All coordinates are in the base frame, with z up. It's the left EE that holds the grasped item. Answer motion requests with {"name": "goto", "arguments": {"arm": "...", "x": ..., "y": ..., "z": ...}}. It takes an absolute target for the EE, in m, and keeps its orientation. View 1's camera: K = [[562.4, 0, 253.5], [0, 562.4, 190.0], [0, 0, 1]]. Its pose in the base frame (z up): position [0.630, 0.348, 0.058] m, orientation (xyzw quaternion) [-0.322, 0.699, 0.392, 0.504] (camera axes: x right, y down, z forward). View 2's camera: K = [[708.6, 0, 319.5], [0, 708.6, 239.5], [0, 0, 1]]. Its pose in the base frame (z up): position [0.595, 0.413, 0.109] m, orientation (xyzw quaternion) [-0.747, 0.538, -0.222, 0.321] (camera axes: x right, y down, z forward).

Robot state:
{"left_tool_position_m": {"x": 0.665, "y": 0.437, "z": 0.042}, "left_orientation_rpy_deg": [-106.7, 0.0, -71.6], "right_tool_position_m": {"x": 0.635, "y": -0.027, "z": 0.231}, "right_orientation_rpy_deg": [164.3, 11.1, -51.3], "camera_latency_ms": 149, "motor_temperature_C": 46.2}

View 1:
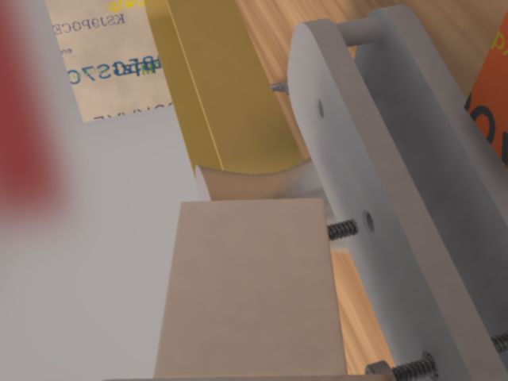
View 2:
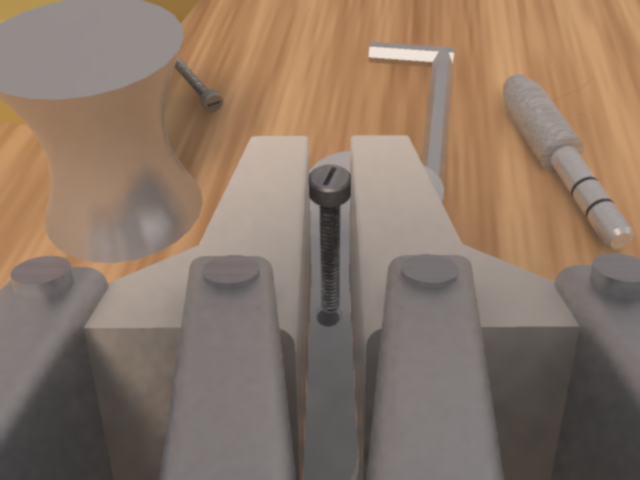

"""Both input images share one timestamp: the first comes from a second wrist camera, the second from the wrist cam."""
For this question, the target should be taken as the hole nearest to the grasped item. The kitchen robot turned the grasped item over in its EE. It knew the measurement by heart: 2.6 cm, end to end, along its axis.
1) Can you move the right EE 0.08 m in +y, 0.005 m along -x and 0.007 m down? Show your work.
Now at {"x": 0.635, "y": -0.027, "z": 0.231}
Move by {"x": -0.005, "y": 0.080, "z": -0.007}
x: 0.635 - 0.005 = 0.630
y: -0.027 + 0.080 = 0.053
z: 0.231 - 0.007 = 0.224
So: {"name": "goto", "arguments": {"arm": "right", "x": 0.630, "y": 0.053, "z": 0.224}}
